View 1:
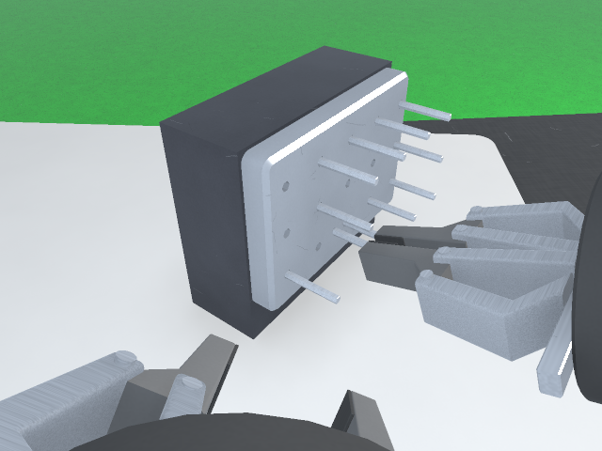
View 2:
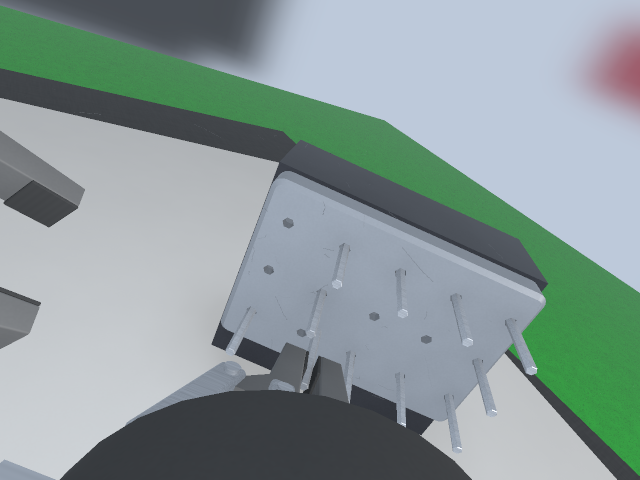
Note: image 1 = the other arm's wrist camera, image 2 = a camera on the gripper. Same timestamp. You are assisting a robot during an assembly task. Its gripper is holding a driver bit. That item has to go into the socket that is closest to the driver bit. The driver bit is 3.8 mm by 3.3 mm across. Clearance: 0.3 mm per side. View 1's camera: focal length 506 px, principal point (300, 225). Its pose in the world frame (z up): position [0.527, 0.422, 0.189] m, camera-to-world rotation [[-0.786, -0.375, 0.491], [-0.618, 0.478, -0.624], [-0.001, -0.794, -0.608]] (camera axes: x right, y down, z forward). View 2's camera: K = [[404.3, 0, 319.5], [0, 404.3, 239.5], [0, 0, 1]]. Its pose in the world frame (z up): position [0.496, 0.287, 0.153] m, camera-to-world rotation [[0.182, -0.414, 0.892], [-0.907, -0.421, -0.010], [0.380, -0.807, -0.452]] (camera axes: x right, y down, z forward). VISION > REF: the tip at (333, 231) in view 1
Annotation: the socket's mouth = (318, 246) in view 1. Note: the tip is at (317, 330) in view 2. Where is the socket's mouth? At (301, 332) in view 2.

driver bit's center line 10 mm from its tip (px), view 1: (352, 239)
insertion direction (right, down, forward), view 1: [-0.81, -0.36, 0.47]
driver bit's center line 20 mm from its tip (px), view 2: (308, 365)
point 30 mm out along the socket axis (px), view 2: (285, 385)
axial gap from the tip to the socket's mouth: 5 mm
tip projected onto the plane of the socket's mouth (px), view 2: (319, 323)
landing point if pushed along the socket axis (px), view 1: (324, 227)
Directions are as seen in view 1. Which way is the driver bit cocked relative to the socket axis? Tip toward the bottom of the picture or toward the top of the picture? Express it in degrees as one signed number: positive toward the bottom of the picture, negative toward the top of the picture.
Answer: 0.0
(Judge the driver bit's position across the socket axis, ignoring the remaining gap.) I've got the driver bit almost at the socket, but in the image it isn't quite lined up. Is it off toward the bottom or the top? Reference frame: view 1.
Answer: top
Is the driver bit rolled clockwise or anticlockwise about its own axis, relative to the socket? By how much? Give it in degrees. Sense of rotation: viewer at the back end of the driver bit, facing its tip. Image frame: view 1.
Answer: Can't tell exactly from this view: probably between 16.0 degrees clockwise and 14.0 degrees anticlockwise. I'd look again from closer, or from another side.
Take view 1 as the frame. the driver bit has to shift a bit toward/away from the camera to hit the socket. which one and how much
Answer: away, 2 mm
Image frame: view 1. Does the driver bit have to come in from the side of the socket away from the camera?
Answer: No
